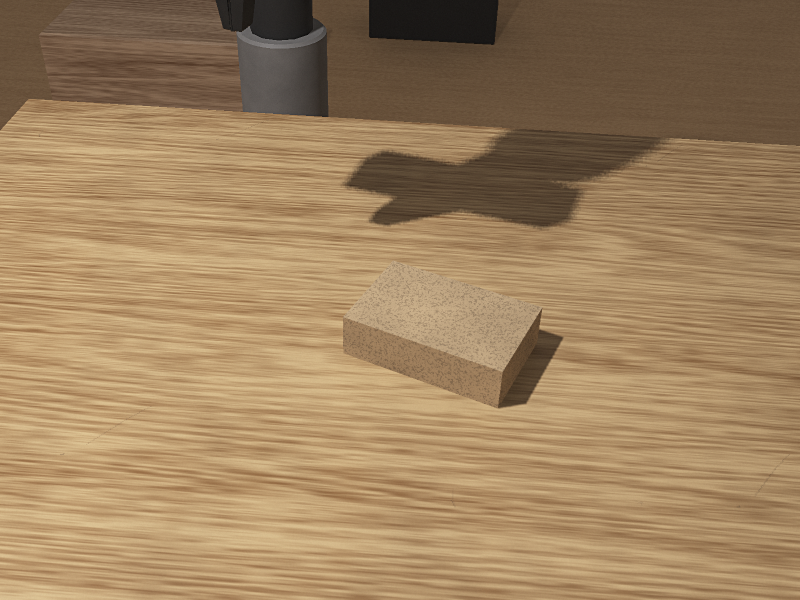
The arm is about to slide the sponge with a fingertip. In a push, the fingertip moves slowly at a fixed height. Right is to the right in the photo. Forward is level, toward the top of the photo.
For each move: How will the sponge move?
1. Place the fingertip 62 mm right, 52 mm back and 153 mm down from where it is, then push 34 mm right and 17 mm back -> It slides along with almost no turn.
